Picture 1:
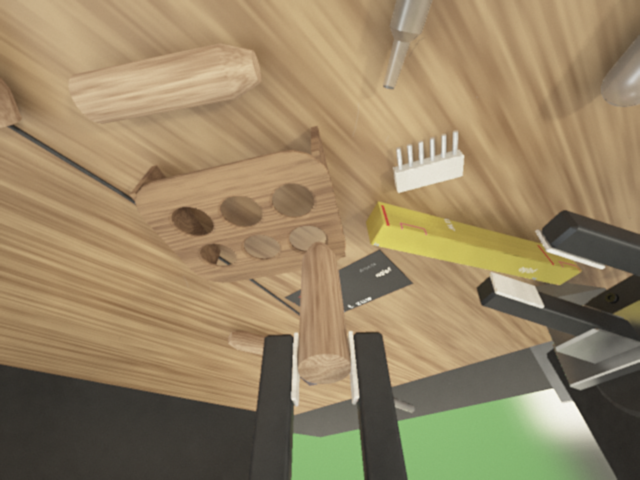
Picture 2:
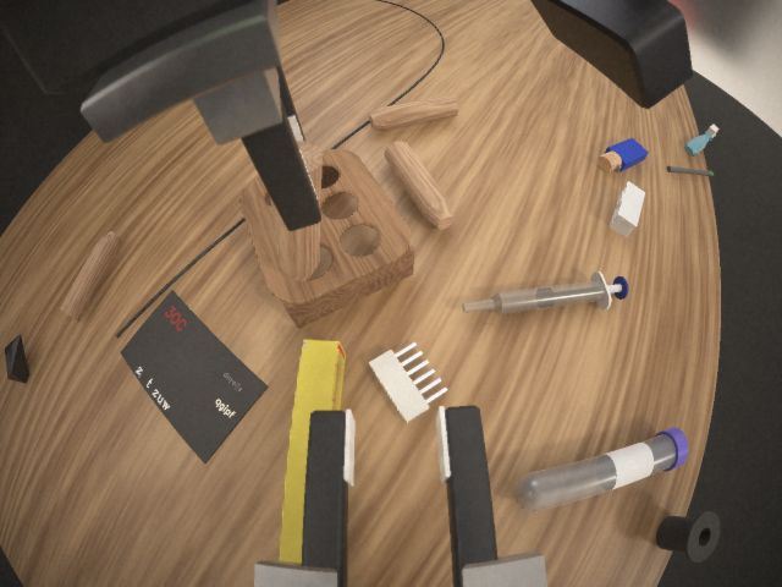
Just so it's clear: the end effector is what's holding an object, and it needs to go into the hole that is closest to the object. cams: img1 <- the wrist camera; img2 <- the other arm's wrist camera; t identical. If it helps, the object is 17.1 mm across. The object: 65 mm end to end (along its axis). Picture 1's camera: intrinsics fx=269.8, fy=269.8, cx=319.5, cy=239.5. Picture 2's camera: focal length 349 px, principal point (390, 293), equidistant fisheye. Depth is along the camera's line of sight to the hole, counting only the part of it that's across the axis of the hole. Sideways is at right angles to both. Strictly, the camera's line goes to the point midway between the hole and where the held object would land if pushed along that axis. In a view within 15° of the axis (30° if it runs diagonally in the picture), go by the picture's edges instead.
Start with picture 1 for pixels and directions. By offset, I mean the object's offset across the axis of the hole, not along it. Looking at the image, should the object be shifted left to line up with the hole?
Yes
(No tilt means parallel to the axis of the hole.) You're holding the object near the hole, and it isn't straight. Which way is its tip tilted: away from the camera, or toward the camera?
away
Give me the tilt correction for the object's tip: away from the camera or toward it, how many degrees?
Toward the camera, 11°
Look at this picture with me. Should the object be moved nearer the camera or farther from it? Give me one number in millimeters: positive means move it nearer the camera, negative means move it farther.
+5.4 mm
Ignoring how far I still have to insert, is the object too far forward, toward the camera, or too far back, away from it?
It's too far back.
